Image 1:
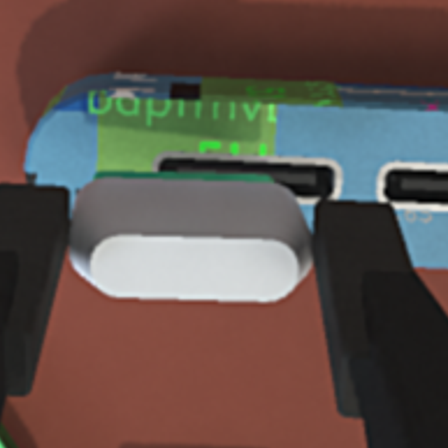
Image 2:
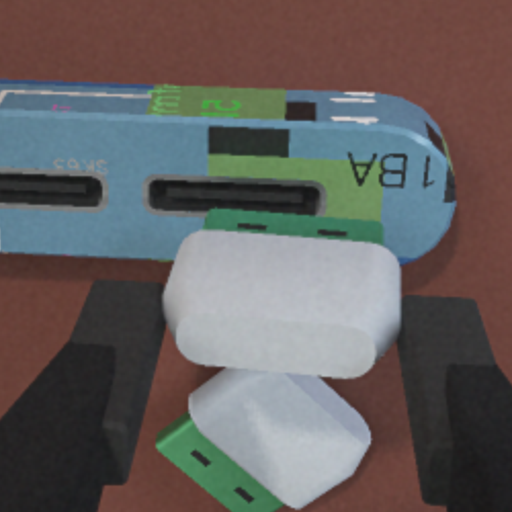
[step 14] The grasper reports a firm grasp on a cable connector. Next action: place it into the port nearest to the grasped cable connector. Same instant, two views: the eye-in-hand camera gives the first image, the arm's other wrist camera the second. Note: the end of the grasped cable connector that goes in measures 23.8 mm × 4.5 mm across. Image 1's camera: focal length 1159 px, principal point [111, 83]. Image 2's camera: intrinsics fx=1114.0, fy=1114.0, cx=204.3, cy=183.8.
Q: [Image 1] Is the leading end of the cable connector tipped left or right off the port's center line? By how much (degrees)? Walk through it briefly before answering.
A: Leading end at [182, 188]
20 mm back along its center line: [190, 243]
If it were straight, that would be at [178, 242]
The difference has a component of 11.7 px right
At about 8.7 px/mm, that's 11.7 / 8.7 = 1.3 mm
Its back end leans asin(1.3 / 20) = 4° that way, so its leading end points left
Answer: left, 4°
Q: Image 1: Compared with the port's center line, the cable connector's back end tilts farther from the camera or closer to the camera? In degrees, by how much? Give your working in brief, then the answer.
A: Leading end at [182, 188]
20 mm back along its center line: [190, 243]
If it were straight, that would be at [178, 242]
The difference has a component of 1.4 px farther from the camera
At about 8.19 px/mm, that's 1.4 / 8.19 = 0.2 mm
Its back end leans asin(0.2 / 20) = 1° that way, so its leading end points closer to the camera
Answer: farther, 1°
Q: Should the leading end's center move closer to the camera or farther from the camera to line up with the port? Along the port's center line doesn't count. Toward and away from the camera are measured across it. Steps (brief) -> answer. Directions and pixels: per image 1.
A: Image 1: leading end at [182, 188], port at [246, 177]
Image 2: leading end at [294, 228], port at [233, 198]
Let g be the gap along the axis, d the offset away from image 1's camera, and s the offset to the right in image 1
s ≈ -8.5 mm
In image 1 it looks 0.6 mm out along the axis: 0.31 g + 0.95 d + 0.08 s = 0.6
In image 2 it looks 2.9 mm out along the axis: 0.47 g - 0.87 d + 0.14 s = 2.9
Solving: g = 7.0 mm, d = -0.9 mm
Answer: farther
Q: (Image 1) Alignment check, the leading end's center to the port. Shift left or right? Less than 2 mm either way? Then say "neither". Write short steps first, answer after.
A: Leading end at [182, 188], port at [246, 177]
Gap along the axis ≈ 7.1 mm
Pushed straight in, it lands at [183, 172]
Its miss has a component of 62.2 px left
Scale that way ≈ 7.29 px/mm
Offset = 62.2 / 7.29 = 8.5 mm
Answer: right
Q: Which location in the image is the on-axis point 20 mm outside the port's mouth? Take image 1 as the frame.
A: [251, 228]
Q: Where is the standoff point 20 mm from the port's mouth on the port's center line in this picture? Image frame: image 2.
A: [223, 273]
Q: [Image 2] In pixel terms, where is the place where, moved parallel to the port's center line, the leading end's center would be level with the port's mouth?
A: [294, 203]
